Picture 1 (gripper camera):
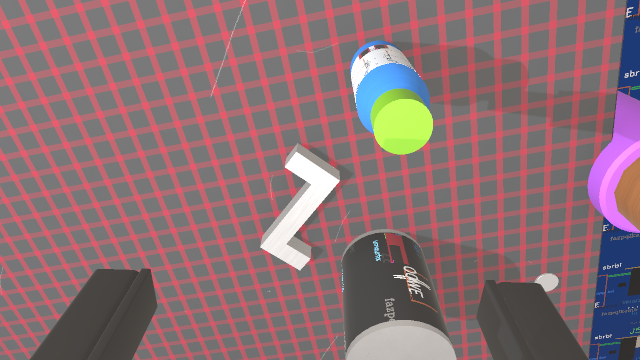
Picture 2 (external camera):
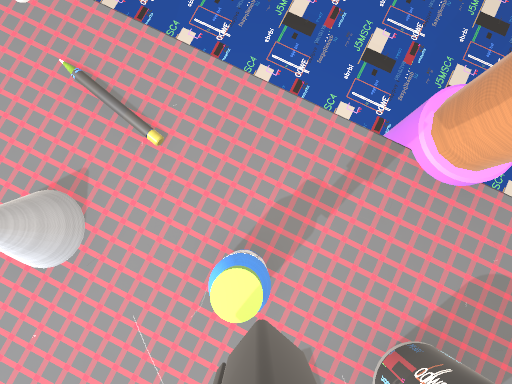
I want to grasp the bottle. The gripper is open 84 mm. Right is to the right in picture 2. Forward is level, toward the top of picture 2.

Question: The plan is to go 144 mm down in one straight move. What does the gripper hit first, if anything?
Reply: The bottle
